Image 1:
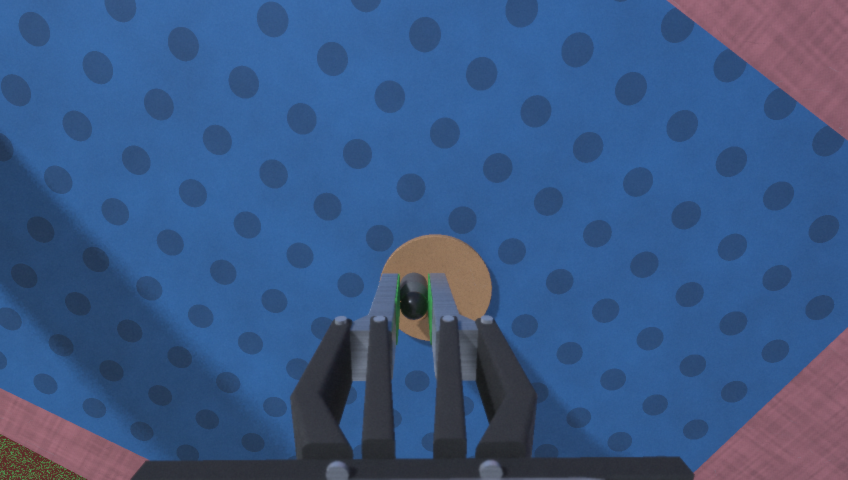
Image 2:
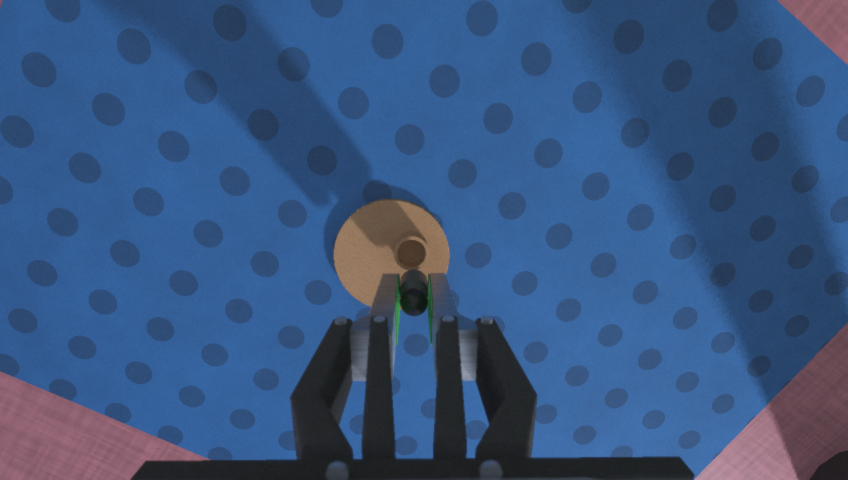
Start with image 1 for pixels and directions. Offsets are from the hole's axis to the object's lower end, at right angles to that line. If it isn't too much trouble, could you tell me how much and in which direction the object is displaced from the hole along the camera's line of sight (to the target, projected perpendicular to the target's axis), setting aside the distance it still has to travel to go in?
16 mm toward the camera
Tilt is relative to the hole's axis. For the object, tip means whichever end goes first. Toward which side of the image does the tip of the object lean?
Left
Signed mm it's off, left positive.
2 mm
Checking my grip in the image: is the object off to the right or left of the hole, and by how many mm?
Left, 2 mm
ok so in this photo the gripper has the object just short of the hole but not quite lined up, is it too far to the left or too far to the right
too far to the left
